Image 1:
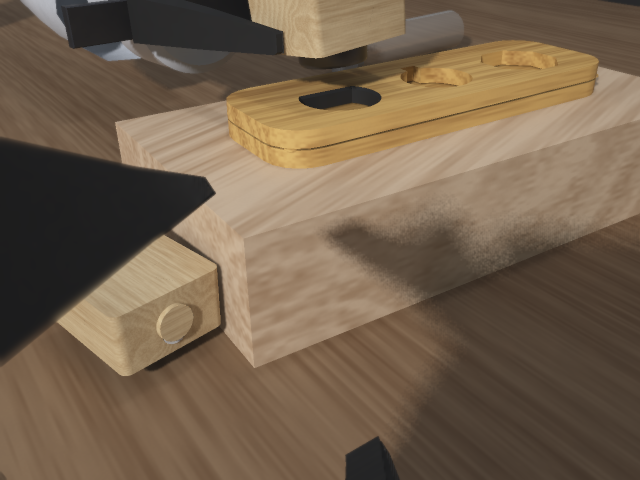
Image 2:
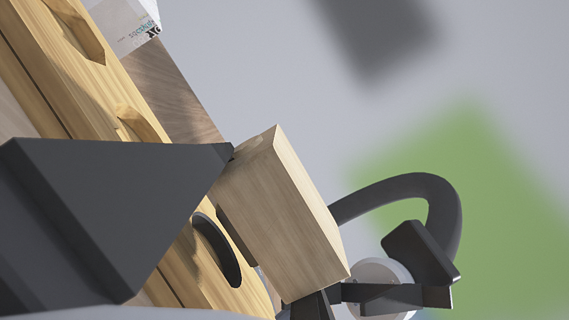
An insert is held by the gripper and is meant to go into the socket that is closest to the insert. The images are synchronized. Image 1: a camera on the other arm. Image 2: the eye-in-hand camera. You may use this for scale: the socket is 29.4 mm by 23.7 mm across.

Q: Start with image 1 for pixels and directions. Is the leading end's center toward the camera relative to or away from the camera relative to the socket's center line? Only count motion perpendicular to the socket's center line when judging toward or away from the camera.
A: away
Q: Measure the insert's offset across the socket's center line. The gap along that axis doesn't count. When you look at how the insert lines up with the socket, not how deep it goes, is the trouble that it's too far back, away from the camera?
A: Yes
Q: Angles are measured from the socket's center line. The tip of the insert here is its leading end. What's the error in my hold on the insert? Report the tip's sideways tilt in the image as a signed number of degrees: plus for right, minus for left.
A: 5°
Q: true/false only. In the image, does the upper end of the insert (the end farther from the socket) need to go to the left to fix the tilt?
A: false
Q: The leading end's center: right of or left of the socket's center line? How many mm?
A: left, 2 mm
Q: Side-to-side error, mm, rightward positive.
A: -2 mm
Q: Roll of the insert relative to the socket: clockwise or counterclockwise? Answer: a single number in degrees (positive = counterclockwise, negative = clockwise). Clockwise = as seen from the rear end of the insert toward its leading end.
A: 10
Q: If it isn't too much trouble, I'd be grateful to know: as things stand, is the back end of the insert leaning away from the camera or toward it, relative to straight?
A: Away
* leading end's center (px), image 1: x=333, y=61
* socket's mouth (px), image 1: x=339, y=97
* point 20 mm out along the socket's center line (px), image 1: x=339, y=43
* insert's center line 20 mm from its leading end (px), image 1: x=327, y=6
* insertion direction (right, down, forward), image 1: [0.02, 0.87, 0.49]
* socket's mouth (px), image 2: x=217, y=248
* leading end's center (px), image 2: x=236, y=232
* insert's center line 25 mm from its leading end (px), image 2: x=301, y=198
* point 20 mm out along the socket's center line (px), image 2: x=264, y=219
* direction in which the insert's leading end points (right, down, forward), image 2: [-0.87, 0.47, 0.15]
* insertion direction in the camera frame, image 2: [-0.85, 0.53, 0.06]
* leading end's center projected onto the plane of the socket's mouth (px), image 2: x=208, y=249
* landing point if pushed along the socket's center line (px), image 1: x=333, y=90
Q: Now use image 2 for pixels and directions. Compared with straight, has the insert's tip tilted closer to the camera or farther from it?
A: Farther from the camera.
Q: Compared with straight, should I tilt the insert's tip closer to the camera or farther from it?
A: Closer to the camera.
